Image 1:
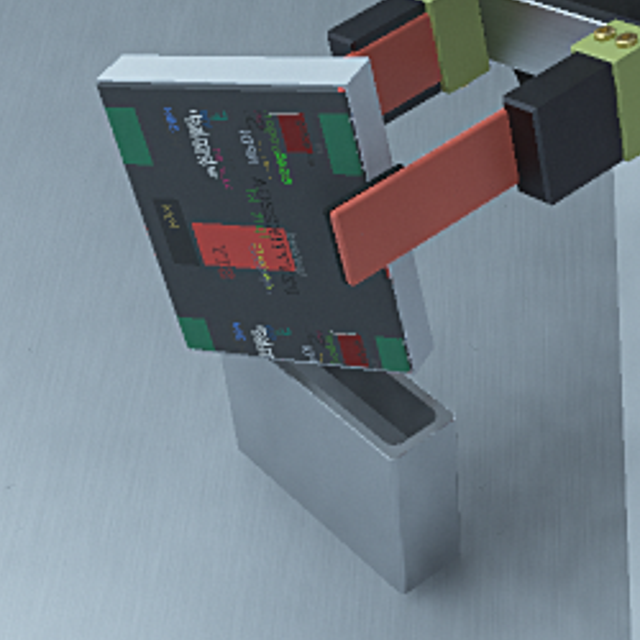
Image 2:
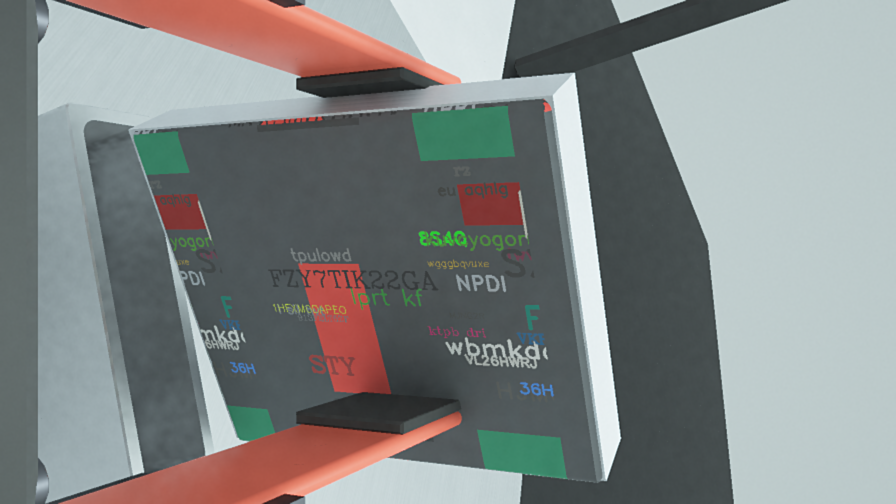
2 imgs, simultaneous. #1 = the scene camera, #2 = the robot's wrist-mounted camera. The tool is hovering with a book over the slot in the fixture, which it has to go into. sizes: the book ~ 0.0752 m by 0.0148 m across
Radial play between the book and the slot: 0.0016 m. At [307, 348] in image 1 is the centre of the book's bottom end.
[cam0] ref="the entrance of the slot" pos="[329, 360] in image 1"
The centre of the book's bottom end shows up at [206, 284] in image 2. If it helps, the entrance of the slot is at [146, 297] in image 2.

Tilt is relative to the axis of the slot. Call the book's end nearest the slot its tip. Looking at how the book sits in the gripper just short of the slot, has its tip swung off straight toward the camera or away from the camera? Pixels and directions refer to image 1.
Its tip has swung 11° toward the camera.

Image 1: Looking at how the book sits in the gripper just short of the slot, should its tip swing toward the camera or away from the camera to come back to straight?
Its tip should swing 11° away from the camera.

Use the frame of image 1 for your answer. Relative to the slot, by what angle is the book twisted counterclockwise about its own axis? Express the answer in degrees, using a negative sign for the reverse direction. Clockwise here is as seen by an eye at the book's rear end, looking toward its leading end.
25

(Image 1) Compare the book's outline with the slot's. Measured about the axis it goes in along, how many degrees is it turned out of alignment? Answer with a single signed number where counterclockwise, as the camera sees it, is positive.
+25 degrees
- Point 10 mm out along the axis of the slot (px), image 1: [326, 335]
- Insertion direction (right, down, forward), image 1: [0.08, 0.59, 0.80]

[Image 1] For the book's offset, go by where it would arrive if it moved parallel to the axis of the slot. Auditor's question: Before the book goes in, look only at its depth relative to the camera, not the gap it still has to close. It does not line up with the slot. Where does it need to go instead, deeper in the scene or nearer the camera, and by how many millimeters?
Deeper in the scene, 4.5 mm

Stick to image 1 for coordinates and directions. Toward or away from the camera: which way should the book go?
Away from the camera

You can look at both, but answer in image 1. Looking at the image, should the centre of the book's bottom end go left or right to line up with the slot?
Right

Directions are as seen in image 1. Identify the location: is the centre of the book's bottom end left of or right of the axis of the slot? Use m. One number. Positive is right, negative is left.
-0.0060
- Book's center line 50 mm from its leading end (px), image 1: [263, 195]
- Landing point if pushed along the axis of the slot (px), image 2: [171, 294]
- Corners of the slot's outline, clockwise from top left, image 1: [224, 308], [271, 279], [442, 416], [393, 449]

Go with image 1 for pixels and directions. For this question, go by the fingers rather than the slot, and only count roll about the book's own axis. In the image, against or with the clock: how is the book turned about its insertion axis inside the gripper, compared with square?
against the clock

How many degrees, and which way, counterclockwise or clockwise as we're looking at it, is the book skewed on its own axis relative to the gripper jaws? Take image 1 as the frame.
26 degrees counterclockwise
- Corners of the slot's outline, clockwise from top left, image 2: [80, 117], [145, 127], [208, 468], [147, 490]

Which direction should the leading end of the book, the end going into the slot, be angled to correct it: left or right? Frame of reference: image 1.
left

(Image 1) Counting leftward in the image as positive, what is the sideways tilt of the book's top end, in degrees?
7°
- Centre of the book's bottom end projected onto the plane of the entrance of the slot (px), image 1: [310, 374]
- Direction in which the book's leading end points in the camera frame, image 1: [0.22, 0.71, 0.67]
